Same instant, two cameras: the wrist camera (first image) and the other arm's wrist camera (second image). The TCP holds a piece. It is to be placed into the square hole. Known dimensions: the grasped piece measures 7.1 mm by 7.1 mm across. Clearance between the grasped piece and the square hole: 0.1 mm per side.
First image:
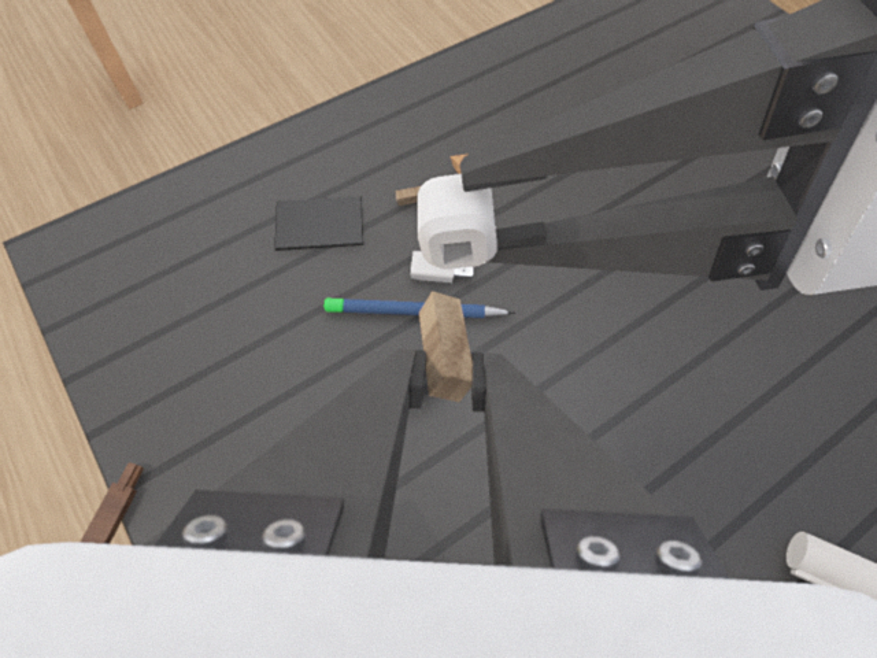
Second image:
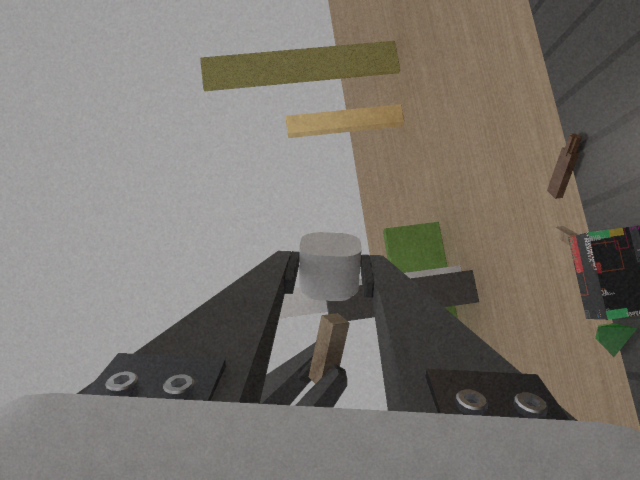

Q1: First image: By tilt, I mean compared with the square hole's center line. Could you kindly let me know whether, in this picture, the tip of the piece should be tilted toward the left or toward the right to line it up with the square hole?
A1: The tip should be tilted toward the right.
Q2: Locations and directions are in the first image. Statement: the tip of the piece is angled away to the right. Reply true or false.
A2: false
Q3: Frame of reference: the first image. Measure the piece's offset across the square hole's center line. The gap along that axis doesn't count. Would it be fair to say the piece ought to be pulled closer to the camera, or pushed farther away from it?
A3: pulled
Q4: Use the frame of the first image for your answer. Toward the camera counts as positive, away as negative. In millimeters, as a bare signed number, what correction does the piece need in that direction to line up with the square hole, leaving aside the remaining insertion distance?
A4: 2
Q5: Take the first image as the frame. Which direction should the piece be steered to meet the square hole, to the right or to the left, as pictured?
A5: It should be steered to the right.
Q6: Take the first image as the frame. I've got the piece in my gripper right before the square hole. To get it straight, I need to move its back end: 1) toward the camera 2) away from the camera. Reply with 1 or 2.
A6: 2
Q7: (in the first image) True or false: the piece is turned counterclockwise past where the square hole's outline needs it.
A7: False
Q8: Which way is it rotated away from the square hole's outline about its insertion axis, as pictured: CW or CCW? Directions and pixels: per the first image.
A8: CW
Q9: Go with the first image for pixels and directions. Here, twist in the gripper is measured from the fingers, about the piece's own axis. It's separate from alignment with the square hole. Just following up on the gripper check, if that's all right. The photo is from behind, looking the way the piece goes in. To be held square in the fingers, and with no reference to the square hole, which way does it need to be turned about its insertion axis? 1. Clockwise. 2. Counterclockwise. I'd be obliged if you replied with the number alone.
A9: 2
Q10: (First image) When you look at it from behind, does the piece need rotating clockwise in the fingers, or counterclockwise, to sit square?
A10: counterclockwise
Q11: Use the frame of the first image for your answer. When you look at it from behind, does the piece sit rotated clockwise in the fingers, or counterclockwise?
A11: clockwise
